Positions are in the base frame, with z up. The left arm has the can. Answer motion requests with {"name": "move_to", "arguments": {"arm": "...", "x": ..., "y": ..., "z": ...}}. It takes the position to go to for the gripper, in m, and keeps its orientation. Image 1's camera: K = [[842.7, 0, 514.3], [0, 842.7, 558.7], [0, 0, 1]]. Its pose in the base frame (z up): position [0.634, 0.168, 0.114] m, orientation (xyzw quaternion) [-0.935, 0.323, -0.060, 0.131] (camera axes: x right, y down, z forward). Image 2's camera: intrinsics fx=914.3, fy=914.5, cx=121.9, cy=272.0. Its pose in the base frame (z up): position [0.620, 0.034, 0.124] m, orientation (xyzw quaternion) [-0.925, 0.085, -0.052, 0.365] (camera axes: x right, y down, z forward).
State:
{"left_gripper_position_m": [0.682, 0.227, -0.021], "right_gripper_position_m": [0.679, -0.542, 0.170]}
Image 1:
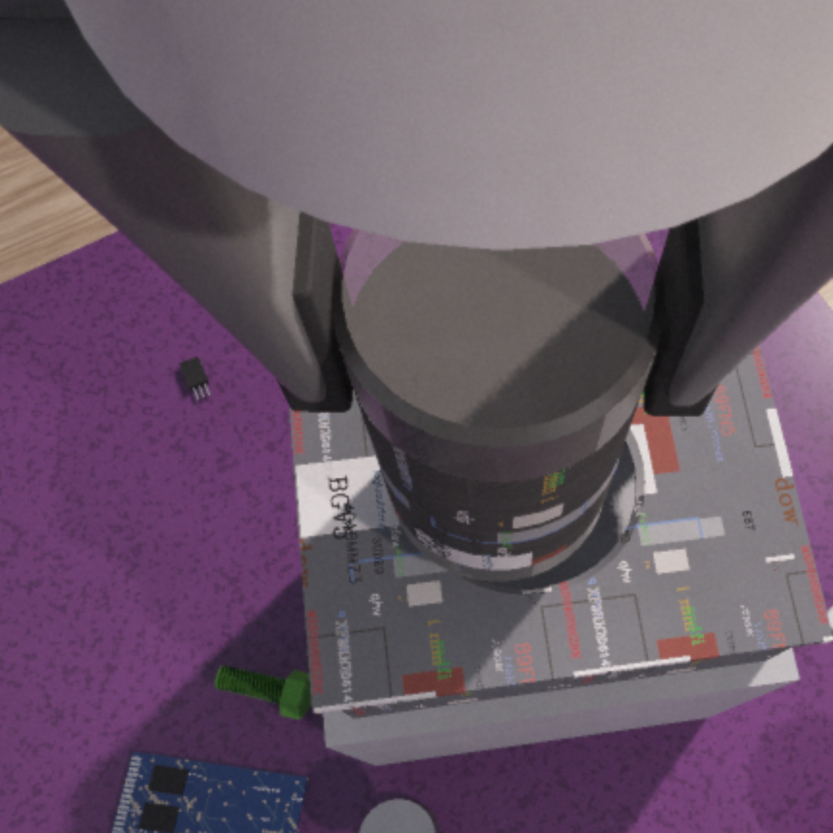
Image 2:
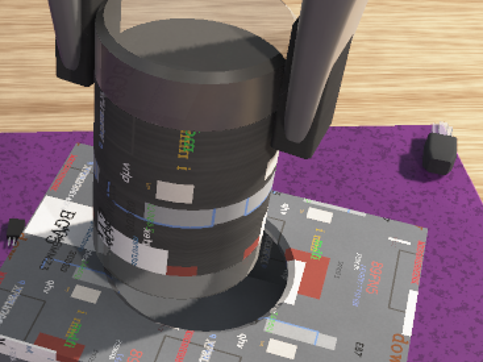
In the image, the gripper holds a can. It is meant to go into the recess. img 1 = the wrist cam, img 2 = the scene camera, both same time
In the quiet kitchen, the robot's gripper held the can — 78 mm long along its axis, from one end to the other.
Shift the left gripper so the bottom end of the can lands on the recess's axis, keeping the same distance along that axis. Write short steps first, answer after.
Now at [0.682, 0.227, -0.021]
Move by [0.008, -0.001, 0.000]
x: 0.682 + 0.008 = 0.690
y: 0.227 - 0.001 = 0.226
z: -0.021 + 0.000 = -0.021
=> {"name": "move_to", "arguments": {"arm": "left", "x": 0.690, "y": 0.226, "z": -0.021}}

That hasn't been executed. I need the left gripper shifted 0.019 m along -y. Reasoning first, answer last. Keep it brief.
Now at [0.682, 0.227, -0.021]
Move by [0.000, -0.019, 0.000]
x: 0.682 + 0.000 = 0.682
y: 0.227 - 0.019 = 0.208
z: -0.021 + 0.000 = -0.021
=> {"name": "move_to", "arguments": {"arm": "left", "x": 0.682, "y": 0.208, "z": -0.021}}
